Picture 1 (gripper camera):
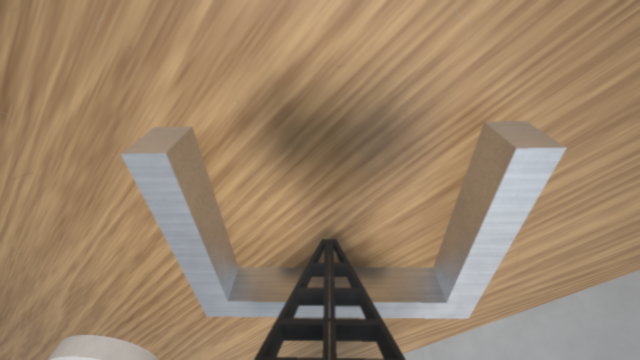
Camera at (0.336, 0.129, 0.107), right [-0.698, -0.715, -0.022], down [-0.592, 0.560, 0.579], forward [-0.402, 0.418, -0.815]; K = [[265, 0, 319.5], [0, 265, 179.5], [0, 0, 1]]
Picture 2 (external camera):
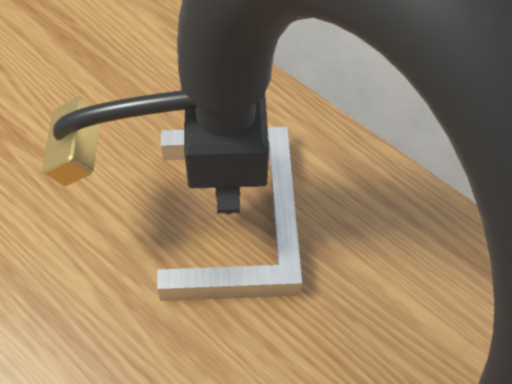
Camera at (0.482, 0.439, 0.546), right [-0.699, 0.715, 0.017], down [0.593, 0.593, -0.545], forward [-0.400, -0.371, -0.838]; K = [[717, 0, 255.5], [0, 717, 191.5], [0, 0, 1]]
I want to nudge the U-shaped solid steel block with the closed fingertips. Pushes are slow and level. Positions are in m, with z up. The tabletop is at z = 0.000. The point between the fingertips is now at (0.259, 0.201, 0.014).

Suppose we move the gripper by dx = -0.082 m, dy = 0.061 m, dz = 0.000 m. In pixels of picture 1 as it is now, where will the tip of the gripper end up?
(345, 335)

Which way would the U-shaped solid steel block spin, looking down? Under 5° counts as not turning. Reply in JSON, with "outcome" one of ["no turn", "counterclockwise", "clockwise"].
{"outcome": "no turn"}

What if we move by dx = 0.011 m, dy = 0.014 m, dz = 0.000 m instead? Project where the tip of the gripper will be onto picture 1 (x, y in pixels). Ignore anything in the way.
(295, 244)
